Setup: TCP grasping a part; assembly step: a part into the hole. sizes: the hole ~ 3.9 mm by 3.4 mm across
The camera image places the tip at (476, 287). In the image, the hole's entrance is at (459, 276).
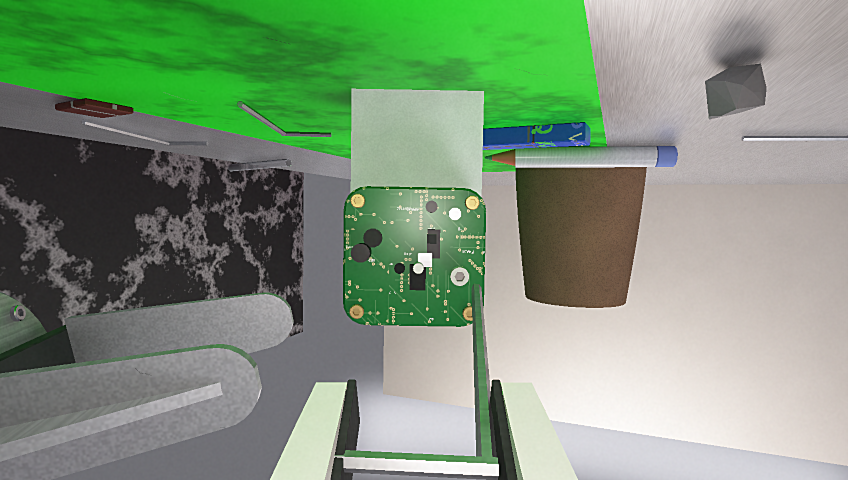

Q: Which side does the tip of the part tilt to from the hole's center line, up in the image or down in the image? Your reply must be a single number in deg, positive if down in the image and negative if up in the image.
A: -10
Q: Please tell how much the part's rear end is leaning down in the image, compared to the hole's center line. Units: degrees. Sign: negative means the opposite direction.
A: 10
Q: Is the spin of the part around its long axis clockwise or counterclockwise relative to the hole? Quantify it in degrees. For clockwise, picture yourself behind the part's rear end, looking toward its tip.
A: Hard to tell from this view: somewhere between 6° clockwise and 22° counterclockwise. A closer look or another angle would help.
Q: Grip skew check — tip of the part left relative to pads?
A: no
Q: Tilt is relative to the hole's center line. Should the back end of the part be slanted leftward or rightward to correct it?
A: It should be slanted rightward.
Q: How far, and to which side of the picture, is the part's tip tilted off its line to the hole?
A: 5° to the right
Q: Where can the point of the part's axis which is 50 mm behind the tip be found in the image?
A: (480, 361)
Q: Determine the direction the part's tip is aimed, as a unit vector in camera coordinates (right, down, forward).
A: [0.08, -0.22, 0.97]
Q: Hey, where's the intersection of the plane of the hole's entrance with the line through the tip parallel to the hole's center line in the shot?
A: (469, 277)
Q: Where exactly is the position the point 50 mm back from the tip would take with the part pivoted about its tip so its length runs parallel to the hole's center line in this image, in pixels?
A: (501, 322)
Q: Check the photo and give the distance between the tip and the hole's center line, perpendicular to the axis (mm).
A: 3.4 mm
